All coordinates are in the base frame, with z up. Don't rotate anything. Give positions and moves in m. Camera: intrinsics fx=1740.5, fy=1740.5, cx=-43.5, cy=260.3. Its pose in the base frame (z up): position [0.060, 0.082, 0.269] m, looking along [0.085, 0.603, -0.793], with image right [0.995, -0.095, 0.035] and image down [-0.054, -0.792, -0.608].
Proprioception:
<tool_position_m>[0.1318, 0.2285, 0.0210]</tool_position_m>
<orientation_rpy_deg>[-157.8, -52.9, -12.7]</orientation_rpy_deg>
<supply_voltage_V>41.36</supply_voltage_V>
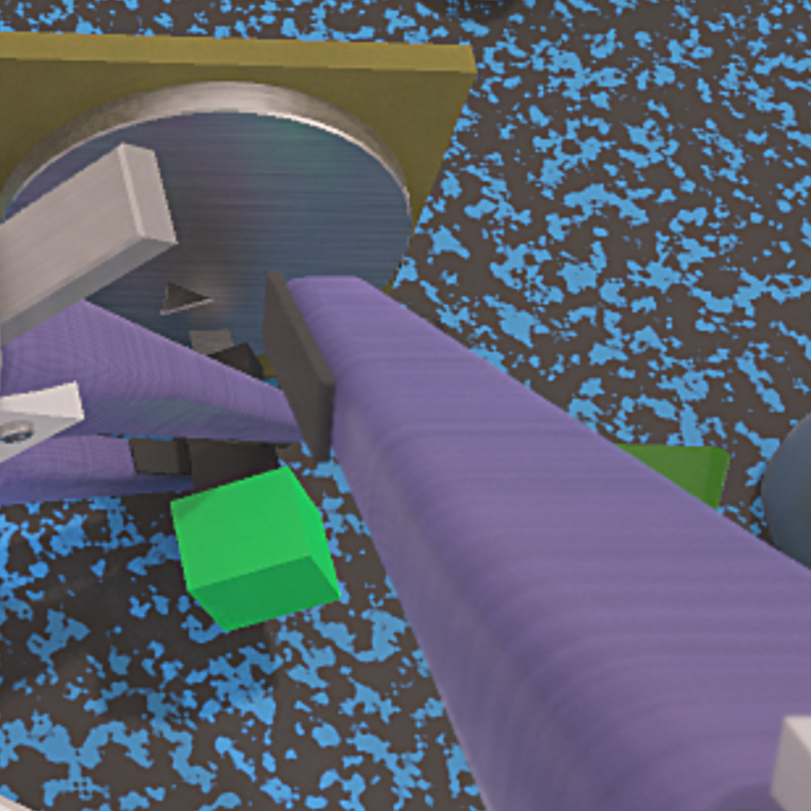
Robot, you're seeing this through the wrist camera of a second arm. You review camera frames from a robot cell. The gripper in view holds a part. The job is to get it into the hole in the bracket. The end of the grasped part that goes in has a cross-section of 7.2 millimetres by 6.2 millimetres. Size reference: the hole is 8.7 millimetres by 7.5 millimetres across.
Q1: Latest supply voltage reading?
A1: 41.36 V
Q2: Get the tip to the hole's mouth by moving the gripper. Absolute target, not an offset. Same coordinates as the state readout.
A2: [0.1267, 0.2312, 0.0288]
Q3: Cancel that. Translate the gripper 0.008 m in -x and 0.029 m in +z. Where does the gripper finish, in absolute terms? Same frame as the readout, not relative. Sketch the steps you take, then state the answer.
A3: Now at [0.1318, 0.2285, 0.0210]
Move by [-0.0080, 0.0000, 0.0290]
x: 0.1318 - 0.0080 = 0.1238
y: 0.2285 + 0.0000 = 0.2285
z: 0.0210 + 0.0290 = 0.0500
So: [0.1238, 0.2285, 0.0500]
